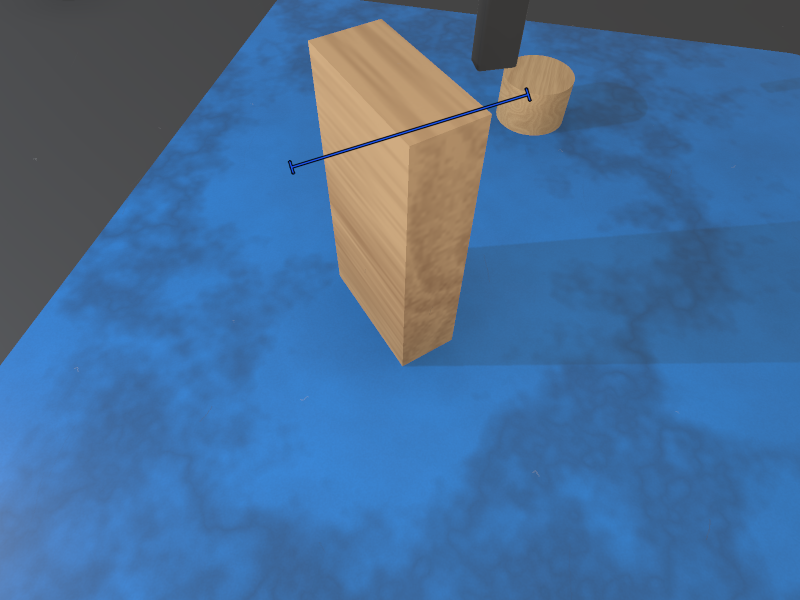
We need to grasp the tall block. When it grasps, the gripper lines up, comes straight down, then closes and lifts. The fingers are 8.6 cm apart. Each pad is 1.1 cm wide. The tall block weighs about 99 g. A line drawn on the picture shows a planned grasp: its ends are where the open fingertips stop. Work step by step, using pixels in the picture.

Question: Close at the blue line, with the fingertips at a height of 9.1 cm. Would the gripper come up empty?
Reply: Open fingertips: (291, 167) and (528, 94)
Way in: clear.
The fingers overlap it by 2.3 cm from their tips.
Width at the pads: 2.8 cm
Once gripped, the pads press on it head-on.
Weight: about 99 g
Center of mass: (393, 218), 0.3 cm horizontally from the middle of where it's gripped
The pads can hold that.
Answer: No
